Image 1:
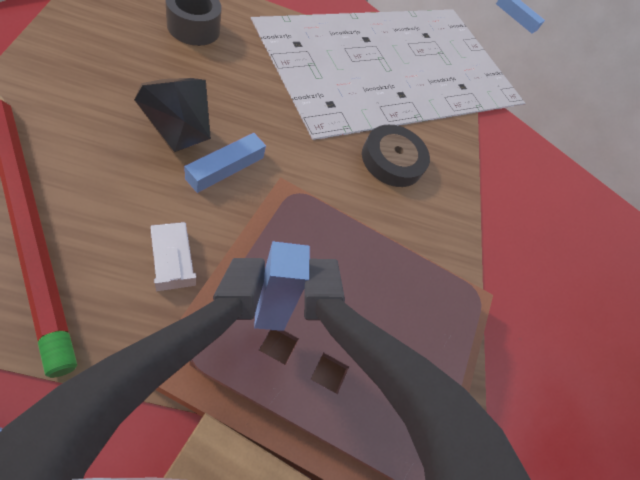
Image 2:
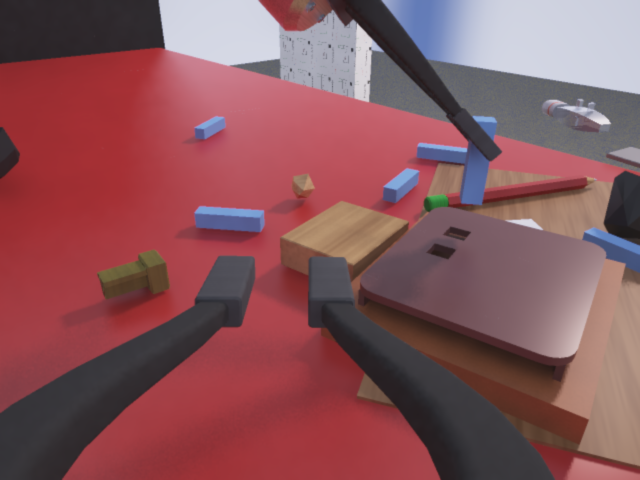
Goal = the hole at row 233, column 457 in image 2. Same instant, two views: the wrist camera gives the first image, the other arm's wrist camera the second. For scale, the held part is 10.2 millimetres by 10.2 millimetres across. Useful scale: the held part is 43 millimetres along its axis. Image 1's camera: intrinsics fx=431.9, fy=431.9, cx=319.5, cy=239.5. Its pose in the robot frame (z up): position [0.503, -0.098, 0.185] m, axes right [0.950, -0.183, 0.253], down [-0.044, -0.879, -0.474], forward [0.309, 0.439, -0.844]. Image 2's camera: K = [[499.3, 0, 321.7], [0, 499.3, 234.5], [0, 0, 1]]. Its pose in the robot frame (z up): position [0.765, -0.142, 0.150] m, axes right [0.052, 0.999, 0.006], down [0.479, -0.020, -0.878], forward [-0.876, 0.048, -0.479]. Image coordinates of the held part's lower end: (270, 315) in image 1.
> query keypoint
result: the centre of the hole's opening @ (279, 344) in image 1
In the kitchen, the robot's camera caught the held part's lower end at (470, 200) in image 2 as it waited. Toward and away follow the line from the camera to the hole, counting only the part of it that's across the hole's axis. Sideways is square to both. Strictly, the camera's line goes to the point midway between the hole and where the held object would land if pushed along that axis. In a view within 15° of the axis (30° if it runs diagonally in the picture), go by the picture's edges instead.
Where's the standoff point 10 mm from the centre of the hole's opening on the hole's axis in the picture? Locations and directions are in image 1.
(284, 336)

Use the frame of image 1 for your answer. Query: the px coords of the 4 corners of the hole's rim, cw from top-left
(273, 324), (299, 338), (285, 365), (258, 350)

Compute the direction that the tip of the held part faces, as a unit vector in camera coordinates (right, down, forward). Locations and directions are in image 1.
[-0.22, 0.49, 0.84]

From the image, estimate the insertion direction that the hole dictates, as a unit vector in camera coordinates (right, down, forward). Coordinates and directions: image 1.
[-0.25, 0.47, 0.84]

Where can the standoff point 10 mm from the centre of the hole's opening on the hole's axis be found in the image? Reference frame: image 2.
(459, 216)

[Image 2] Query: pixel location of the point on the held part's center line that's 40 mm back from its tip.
(483, 124)

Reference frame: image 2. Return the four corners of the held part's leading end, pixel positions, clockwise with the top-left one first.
(459, 195), (479, 197), (481, 204), (461, 203)

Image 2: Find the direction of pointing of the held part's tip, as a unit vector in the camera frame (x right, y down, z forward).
[-0.03, 0.89, 0.46]

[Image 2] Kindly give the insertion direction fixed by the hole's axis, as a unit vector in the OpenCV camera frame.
[-0.01, 0.88, 0.48]

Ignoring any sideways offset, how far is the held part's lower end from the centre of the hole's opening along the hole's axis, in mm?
16.6 mm

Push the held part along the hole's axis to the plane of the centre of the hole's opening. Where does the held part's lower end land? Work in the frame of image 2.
(465, 228)

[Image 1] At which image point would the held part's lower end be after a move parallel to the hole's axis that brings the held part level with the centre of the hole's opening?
(263, 329)

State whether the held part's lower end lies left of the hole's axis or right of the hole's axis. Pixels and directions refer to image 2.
right

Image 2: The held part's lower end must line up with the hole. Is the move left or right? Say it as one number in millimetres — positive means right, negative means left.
-4.1

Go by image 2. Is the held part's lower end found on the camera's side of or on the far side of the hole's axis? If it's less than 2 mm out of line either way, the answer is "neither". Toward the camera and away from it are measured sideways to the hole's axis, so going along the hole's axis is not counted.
far side

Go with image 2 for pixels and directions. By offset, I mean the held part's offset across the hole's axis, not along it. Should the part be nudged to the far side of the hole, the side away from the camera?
No

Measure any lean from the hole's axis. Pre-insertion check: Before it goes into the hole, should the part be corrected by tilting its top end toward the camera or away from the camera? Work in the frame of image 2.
Its top end should be tilted 2° toward the camera.

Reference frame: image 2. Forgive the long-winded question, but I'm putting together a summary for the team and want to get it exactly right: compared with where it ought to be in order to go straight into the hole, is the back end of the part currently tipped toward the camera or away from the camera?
Away

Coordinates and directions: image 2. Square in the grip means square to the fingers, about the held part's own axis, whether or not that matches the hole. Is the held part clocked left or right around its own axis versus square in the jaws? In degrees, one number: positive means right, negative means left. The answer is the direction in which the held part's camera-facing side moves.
-1

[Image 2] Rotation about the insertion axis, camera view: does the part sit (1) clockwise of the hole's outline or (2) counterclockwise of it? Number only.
2

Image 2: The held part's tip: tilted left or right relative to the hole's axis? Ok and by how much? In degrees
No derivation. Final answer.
left, 1°

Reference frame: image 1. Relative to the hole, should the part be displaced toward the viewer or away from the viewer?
Toward the viewer
